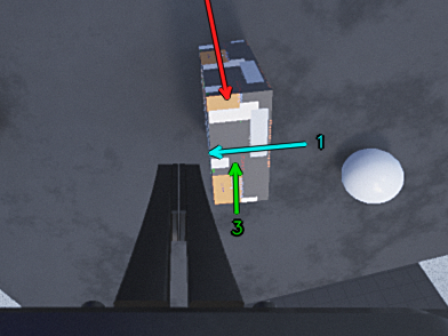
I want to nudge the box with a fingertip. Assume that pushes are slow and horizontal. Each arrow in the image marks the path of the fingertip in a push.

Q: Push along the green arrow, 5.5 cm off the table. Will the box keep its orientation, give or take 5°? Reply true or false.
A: true
